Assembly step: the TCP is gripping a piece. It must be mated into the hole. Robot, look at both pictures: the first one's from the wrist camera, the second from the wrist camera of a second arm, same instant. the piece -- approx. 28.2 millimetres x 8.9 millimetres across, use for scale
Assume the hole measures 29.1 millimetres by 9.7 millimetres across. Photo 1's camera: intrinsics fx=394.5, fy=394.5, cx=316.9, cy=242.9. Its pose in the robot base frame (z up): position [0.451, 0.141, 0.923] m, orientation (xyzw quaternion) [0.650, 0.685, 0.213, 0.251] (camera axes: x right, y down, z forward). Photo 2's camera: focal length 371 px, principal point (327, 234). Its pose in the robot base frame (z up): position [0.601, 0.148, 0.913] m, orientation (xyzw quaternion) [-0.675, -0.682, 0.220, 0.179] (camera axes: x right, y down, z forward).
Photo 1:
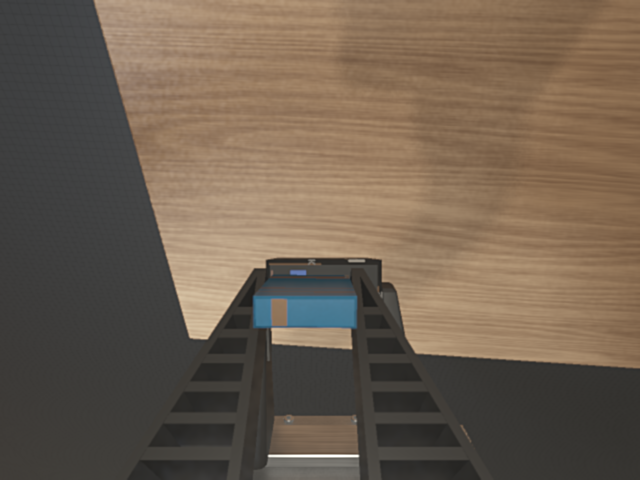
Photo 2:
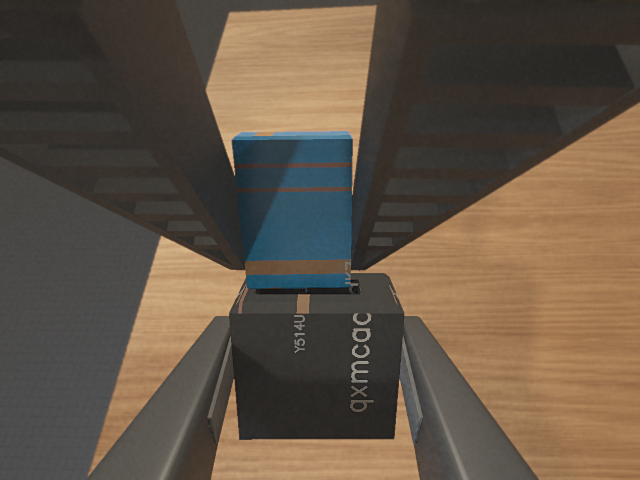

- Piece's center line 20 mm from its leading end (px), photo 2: (297, 215)
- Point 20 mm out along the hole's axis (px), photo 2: (307, 217)
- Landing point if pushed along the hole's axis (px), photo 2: (299, 283)
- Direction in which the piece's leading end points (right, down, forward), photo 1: [0.02, -0.07, 1.00]
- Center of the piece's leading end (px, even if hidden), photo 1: (310, 286)
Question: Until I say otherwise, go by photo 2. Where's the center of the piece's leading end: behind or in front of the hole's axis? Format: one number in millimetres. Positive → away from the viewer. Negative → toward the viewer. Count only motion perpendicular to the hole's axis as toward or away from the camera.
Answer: 1.9
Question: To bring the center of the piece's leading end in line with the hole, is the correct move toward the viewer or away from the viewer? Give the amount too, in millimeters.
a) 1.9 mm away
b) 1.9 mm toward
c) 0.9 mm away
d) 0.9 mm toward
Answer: b
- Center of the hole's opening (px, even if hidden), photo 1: (316, 290)
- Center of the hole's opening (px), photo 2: (308, 286)
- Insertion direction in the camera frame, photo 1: [0.00, 0.02, 1.00]
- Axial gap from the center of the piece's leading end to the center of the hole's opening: 0.7 mm
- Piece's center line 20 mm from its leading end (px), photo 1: (308, 297)
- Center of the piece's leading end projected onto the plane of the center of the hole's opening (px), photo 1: (310, 286)
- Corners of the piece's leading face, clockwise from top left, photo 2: (255, 275), (346, 274), (347, 287), (250, 288)
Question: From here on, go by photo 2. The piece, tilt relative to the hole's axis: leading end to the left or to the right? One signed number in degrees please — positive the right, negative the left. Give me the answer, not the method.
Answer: 1
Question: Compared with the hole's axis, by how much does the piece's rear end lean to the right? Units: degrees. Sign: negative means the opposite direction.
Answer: -1
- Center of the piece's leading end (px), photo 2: (299, 281)
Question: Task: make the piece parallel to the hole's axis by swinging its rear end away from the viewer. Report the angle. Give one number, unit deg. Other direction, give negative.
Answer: 5
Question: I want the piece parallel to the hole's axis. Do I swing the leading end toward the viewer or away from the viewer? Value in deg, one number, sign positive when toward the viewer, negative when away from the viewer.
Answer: 5
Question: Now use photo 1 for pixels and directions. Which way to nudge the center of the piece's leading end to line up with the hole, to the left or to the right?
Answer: Right
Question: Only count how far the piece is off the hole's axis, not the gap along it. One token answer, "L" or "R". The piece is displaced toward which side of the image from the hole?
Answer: L
